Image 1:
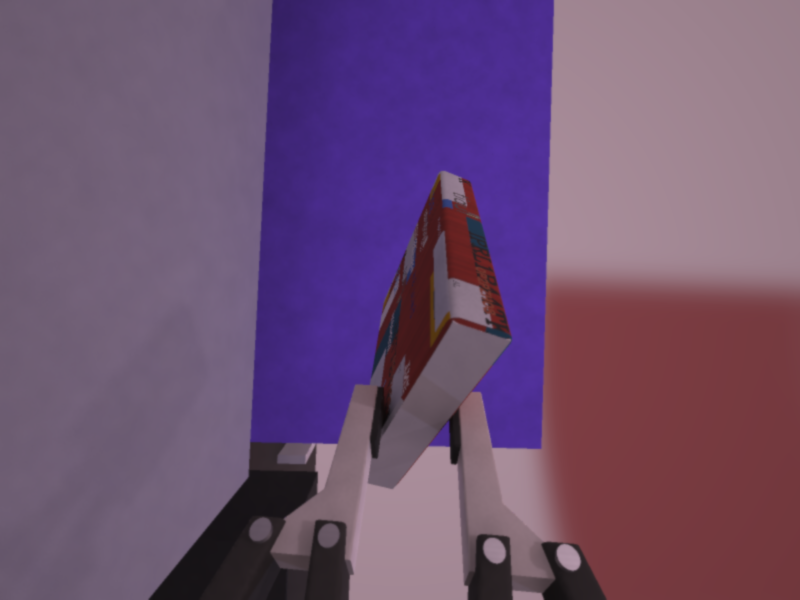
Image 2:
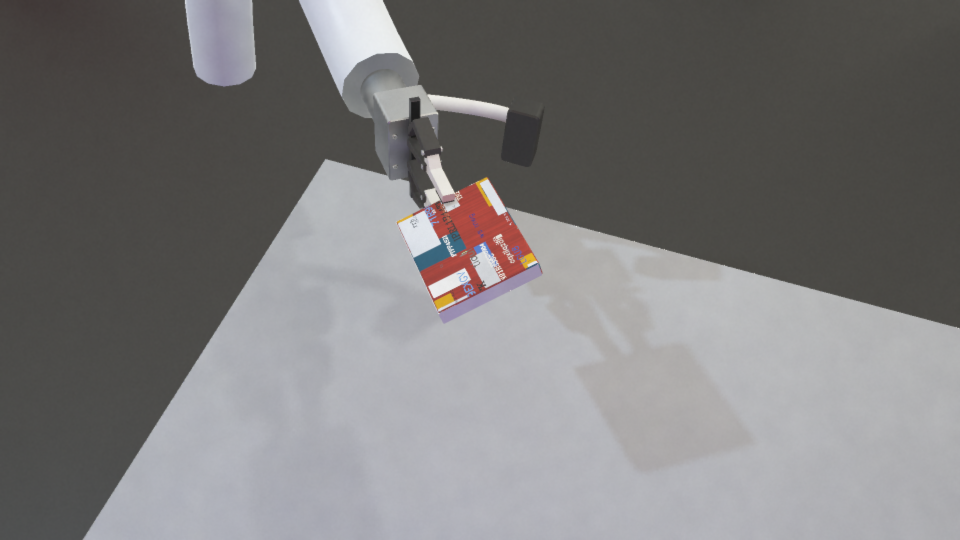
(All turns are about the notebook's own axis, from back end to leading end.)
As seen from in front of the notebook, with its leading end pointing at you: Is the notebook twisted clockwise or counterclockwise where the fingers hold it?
Counterclockwise

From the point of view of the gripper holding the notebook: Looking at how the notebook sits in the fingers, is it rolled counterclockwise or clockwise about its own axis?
Clockwise

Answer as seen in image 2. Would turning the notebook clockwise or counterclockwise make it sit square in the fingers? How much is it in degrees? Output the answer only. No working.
Clockwise, 20°
